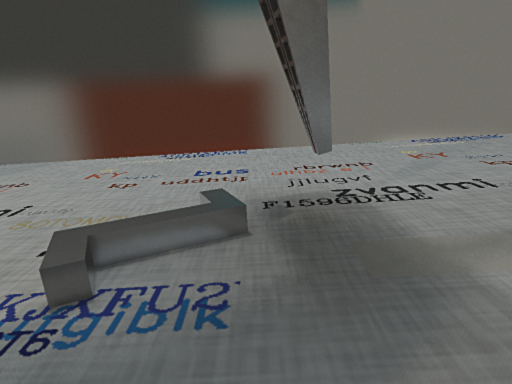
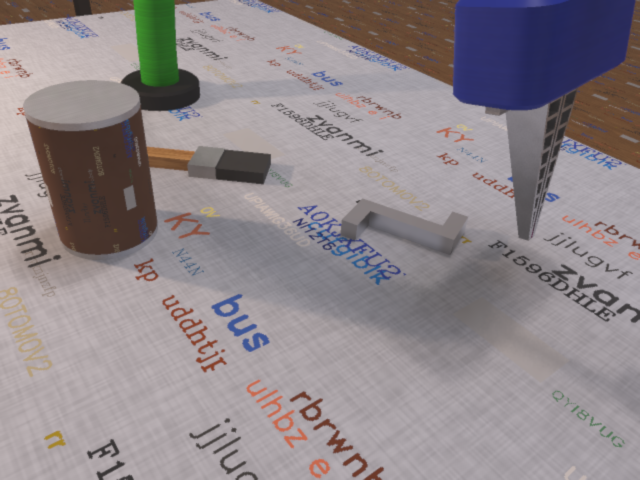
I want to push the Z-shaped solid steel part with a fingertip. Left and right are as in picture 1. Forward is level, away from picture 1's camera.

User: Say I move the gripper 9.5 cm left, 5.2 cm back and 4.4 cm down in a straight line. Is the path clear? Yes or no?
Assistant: No
